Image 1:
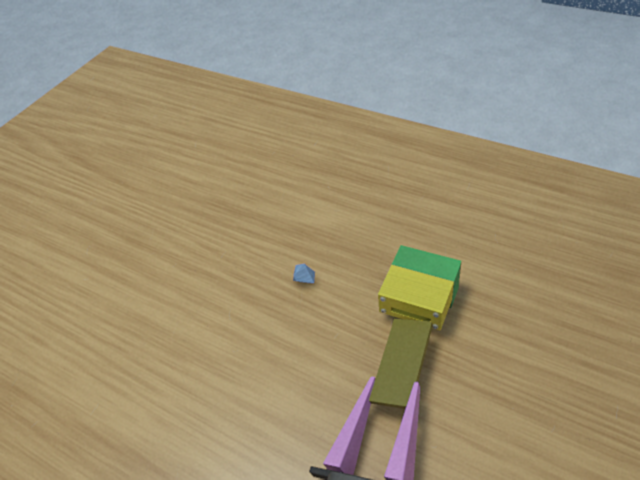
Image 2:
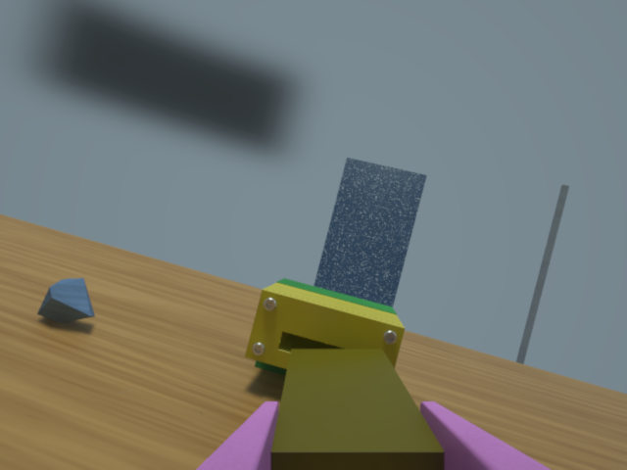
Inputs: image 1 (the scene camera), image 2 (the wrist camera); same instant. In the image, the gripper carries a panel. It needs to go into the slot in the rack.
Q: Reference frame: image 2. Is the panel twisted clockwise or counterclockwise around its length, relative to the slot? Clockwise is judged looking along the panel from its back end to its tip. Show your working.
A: Across its tip, its midline runs from (291, 356) to (382, 356)
Matched to the slot, that would run from (292, 344) to (381, 367)
So it's rolled about 14° counterclockwise
Final answer: counterclockwise

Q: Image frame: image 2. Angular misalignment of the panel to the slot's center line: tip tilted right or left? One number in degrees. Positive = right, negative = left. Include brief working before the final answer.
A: Tip at (336, 356)
50 mm back along its center line: (344, 396)
If it were straight, that would be at (331, 392)
The difference has a component of 13.0 px right
At about 3.05 px/mm, that's 13.0 / 3.05 = 4.3 mm
Its back end leans asin(4.3 / 50) = 5° that way, so its tip points left
Final answer: -5

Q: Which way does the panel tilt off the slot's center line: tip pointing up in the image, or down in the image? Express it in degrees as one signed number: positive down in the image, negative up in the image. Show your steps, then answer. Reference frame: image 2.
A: Tip at (336, 356)
50 mm back along its center line: (344, 396)
If it were straight, that would be at (331, 392)
The difference has a component of 3.7 px down in the image
At about 3.07 px/mm, that's 3.7 / 3.07 = 1.2 mm
Its back end leans asin(1.2 / 50) = 1° that way, so its tip points up in the image
Final answer: -1
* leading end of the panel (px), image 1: (413, 321)
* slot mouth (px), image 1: (410, 315)
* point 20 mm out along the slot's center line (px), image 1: (404, 330)
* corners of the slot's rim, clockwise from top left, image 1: (391, 307), (430, 318), (430, 323), (391, 311)
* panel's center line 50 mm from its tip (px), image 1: (401, 363)
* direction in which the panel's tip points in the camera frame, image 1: [0.33, -0.73, 0.59]
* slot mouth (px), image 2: (324, 352)
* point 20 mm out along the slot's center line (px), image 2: (321, 364)
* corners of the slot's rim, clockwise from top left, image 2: (282, 331), (372, 356), (367, 374), (278, 349)
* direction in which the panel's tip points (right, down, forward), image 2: [0.00, 0.00, 1.00]
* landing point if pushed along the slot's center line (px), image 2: (337, 351)
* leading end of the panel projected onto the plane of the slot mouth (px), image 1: (415, 315)

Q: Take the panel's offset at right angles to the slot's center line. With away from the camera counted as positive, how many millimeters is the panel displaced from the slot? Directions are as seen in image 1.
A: -3.0 mm

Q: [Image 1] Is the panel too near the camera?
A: Yes
